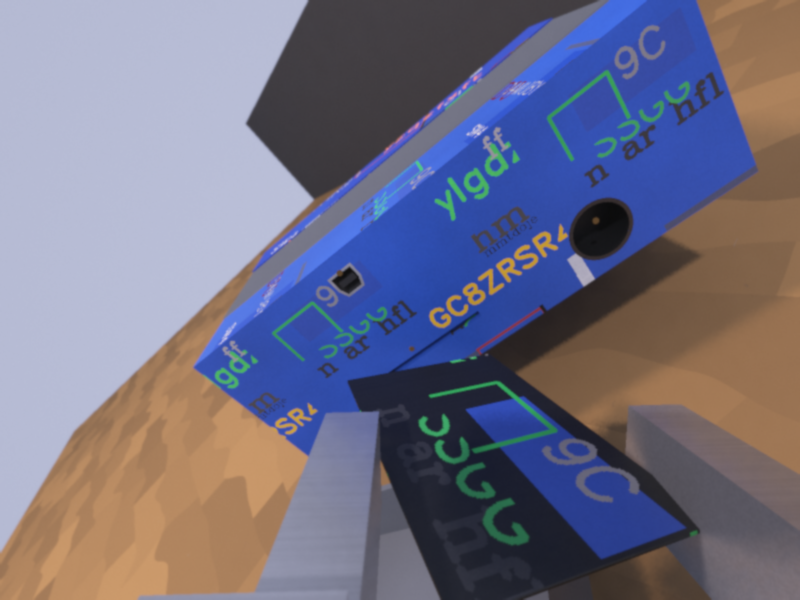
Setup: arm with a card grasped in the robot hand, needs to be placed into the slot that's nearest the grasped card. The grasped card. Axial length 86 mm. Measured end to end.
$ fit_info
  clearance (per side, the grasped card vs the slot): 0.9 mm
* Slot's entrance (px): (418, 355)
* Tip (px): (421, 367)
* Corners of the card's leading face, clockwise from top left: (351, 379), (485, 354), (485, 356), (351, 381)
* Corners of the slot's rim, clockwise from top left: (359, 392), (477, 310), (481, 315), (364, 396)
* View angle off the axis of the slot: 35°
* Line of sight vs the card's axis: 31°
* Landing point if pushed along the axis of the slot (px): (419, 354)
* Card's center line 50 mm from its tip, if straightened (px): (442, 484)
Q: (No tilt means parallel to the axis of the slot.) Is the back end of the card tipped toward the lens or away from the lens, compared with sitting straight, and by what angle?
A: Toward the lens, 9°
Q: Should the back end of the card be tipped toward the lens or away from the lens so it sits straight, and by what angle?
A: Away from the lens, 9°
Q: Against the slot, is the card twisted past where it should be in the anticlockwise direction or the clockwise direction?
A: clockwise
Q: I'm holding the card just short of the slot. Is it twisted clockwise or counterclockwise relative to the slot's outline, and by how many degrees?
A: Clockwise, 37 degrees.
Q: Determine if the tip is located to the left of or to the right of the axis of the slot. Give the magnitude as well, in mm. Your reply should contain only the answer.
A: Right, 0.4 mm
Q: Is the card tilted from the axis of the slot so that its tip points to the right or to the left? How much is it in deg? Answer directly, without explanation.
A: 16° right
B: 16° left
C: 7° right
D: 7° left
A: B
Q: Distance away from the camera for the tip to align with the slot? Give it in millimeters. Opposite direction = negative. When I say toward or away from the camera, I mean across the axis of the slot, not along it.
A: 0.4
